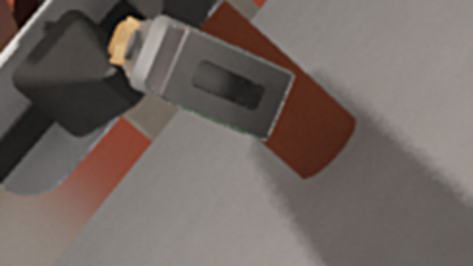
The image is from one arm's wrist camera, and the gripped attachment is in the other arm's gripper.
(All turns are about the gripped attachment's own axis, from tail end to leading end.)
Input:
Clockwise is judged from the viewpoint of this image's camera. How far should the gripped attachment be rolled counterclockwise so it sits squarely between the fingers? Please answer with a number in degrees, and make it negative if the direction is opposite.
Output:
-18.0
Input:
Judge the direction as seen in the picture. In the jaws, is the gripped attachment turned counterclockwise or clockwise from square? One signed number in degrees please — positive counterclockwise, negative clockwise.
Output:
18.0
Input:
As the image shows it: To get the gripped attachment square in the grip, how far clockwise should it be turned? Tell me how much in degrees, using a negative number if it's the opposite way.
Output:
18.0
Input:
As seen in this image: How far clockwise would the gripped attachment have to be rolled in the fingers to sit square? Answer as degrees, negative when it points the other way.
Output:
18.0
